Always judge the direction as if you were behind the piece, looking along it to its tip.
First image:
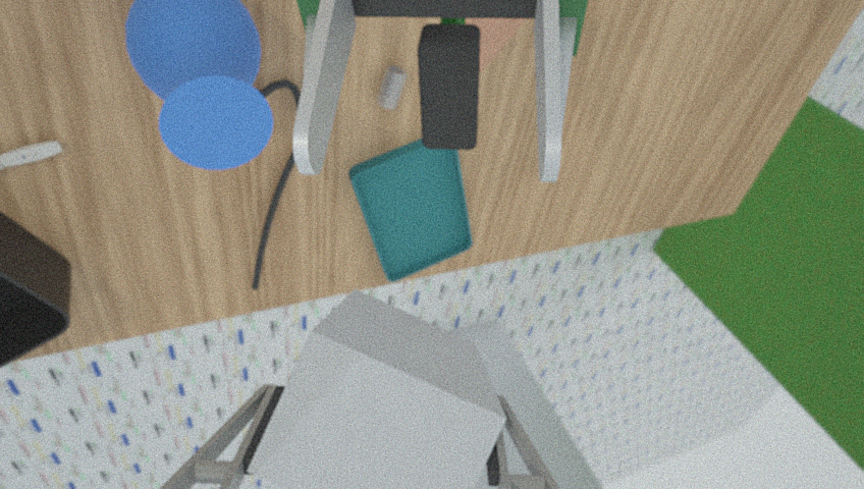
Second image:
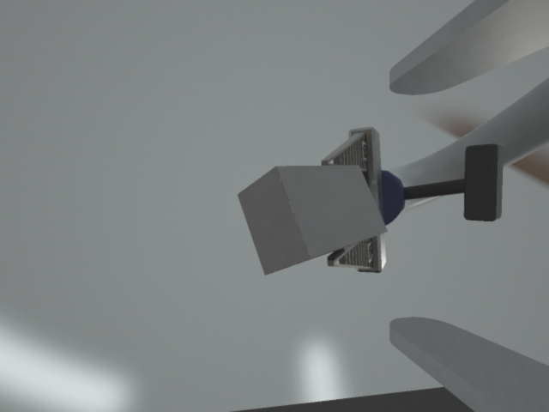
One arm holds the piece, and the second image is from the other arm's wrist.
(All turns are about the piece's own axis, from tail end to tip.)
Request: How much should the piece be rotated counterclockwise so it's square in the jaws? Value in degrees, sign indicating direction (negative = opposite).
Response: 22
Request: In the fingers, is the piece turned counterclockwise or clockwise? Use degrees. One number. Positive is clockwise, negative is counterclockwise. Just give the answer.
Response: 22
